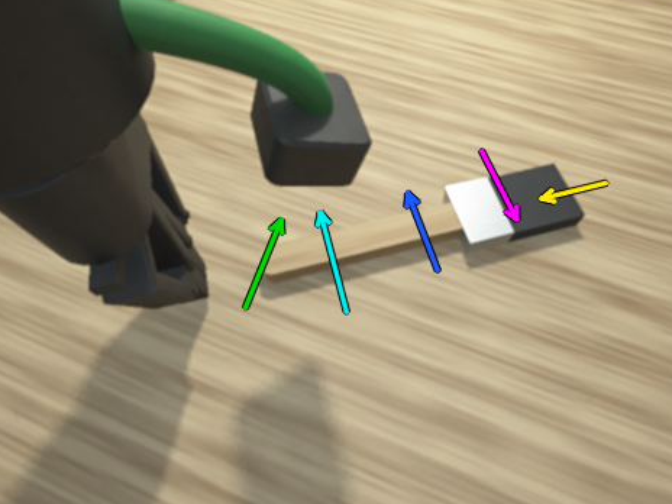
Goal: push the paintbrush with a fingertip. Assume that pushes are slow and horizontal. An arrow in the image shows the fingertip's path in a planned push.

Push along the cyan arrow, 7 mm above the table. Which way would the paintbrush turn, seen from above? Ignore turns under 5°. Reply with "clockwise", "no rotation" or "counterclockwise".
clockwise
